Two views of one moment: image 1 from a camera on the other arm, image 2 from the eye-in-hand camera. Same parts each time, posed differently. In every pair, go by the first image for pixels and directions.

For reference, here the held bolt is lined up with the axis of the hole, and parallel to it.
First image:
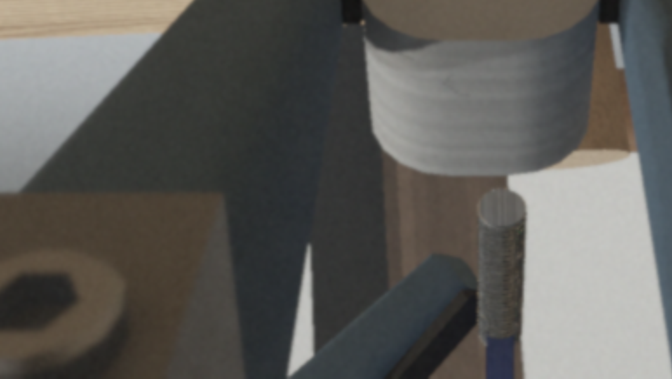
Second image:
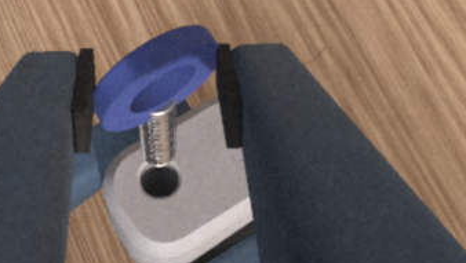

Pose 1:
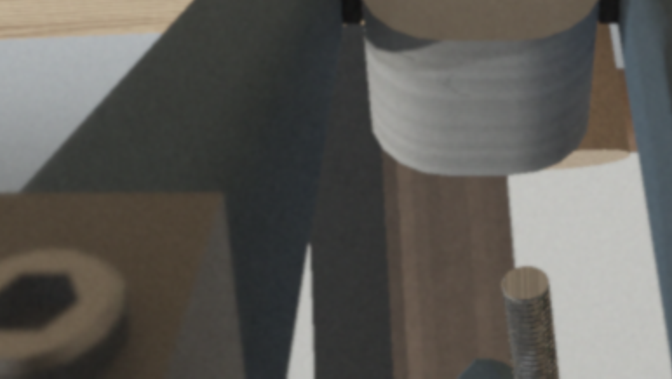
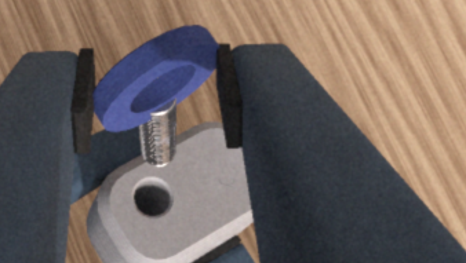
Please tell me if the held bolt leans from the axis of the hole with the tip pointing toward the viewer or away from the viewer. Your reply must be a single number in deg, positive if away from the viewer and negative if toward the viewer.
+9
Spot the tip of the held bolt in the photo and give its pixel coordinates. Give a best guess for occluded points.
[525, 282]
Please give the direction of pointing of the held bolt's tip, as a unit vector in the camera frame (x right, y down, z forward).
[-0.10, -0.86, -0.51]

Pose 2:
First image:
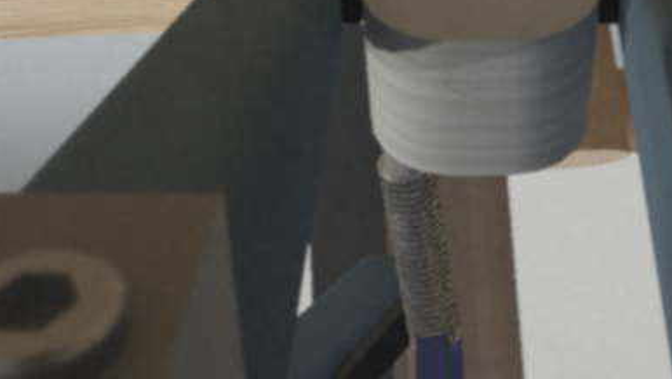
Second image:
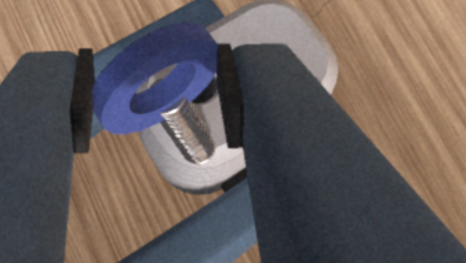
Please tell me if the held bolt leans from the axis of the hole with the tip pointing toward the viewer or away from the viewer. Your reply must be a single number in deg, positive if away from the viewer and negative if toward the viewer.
+11
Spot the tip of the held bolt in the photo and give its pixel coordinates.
[405, 160]
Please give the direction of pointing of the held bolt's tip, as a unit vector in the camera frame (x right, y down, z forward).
[-0.10, -0.86, -0.49]

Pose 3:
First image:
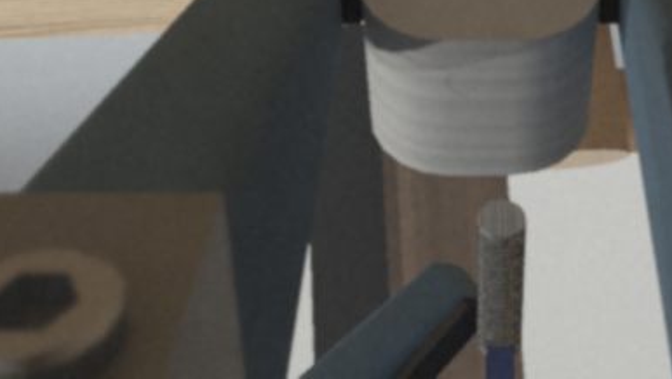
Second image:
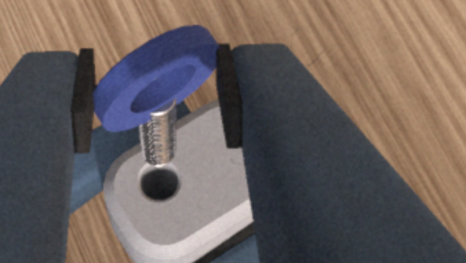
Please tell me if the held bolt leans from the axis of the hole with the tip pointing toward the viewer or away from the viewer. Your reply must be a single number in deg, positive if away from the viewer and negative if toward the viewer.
0
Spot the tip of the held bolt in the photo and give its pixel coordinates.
[502, 218]
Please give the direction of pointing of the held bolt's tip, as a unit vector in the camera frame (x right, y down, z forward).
[0.00, -0.76, -0.65]

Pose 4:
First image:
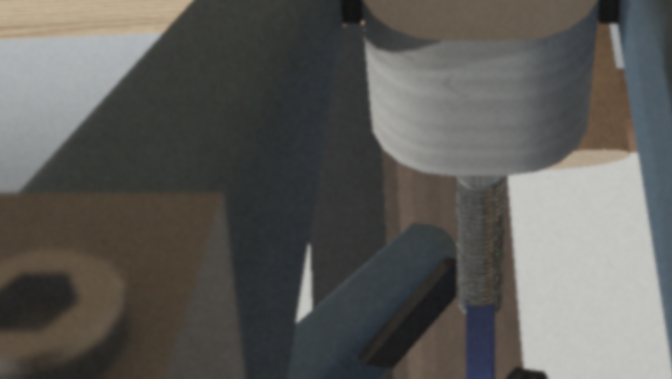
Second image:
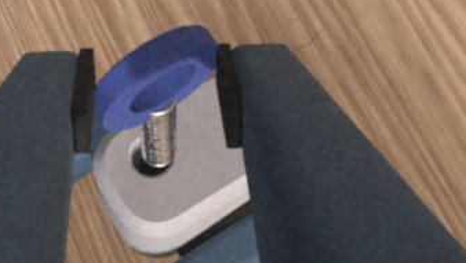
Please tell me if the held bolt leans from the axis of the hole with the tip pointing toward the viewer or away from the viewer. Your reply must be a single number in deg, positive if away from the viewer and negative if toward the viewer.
0
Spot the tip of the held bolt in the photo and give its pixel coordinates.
[480, 167]
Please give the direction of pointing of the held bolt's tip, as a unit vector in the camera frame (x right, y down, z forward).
[0.00, -0.76, -0.65]
